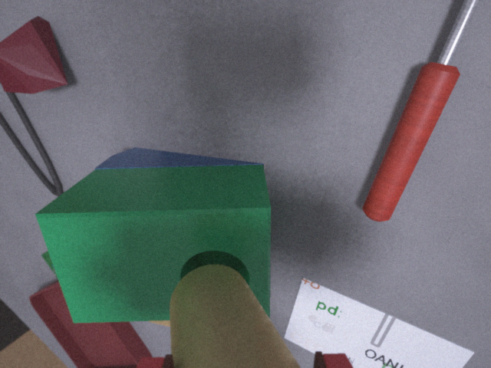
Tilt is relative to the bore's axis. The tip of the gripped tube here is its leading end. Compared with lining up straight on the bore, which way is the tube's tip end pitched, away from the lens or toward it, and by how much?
Away from the lens, 19°
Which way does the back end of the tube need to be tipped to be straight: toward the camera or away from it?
The back end needs to be tipped away from the camera.
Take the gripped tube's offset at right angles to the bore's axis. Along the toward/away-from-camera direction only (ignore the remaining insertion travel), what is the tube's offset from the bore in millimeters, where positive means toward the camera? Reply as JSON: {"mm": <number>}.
{"mm": 4.6}
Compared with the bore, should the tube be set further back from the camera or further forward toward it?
Further back
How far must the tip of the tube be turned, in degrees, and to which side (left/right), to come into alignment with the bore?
12 degrees, right
